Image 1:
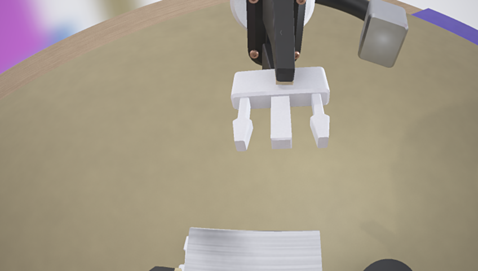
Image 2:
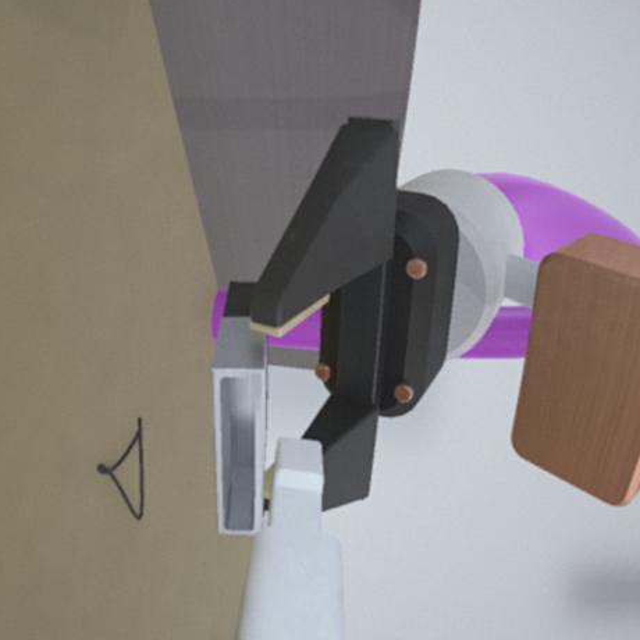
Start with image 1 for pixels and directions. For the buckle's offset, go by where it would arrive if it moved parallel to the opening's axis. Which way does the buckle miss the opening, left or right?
right

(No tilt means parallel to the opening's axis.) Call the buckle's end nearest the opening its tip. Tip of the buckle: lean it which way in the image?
Right

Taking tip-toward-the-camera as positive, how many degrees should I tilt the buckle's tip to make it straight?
-2.7 degrees

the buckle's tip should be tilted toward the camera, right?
no

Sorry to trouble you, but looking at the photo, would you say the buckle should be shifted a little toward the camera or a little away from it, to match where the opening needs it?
away

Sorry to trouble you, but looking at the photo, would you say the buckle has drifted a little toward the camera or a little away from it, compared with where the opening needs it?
toward
